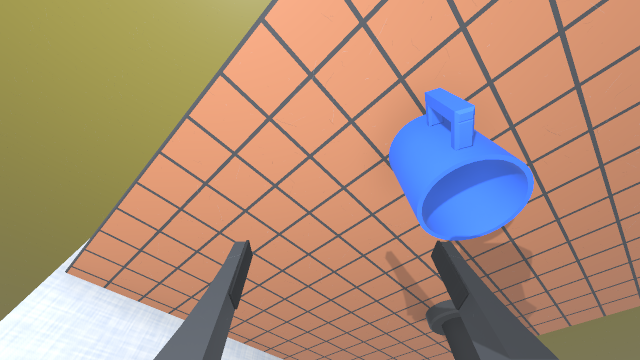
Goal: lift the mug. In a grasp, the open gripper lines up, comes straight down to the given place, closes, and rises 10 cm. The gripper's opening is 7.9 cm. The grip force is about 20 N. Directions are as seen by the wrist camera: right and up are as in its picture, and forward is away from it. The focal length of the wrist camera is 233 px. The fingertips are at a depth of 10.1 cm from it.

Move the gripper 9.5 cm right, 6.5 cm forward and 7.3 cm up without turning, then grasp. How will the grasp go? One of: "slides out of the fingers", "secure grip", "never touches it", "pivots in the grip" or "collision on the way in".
secure grip
